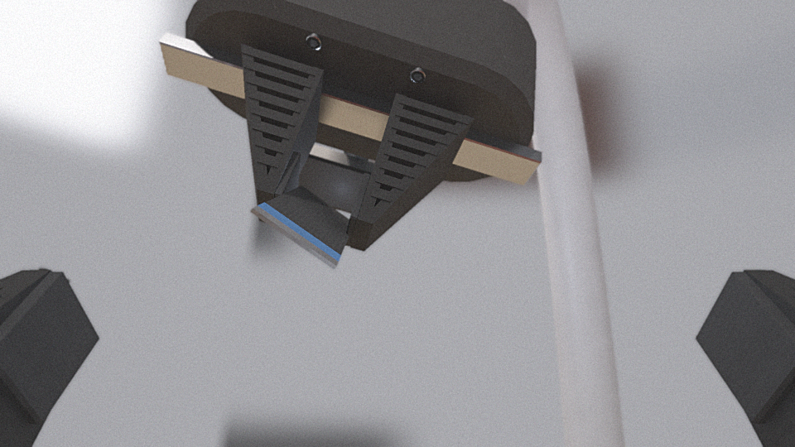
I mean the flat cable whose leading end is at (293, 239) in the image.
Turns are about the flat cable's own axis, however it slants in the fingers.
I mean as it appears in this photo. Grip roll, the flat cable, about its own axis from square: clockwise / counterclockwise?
clockwise

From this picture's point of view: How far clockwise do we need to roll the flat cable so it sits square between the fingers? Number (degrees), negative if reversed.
-19

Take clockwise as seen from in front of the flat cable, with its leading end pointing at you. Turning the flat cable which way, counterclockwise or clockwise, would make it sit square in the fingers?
counterclockwise
